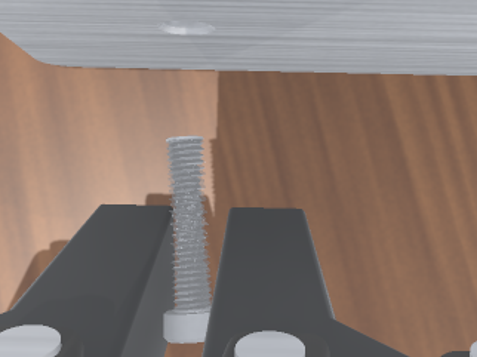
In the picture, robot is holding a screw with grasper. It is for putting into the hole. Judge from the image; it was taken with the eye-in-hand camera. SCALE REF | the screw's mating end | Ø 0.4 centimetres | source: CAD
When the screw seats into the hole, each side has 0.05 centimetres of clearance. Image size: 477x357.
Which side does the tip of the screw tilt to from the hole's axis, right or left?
Left
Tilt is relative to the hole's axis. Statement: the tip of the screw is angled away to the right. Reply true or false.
false
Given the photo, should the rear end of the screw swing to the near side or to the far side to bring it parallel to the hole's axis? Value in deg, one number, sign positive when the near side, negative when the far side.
1
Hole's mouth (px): [186, 28]
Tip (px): [184, 137]
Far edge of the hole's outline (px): [186, 33]
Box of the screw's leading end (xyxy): [165, 135, 204, 139]
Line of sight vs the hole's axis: 76°
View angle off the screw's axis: 84°
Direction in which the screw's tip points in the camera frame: [-0.07, -0.99, 0.15]
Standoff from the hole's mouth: 12 mm
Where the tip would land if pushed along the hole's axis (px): [189, 27]
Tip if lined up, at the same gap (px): [181, 138]
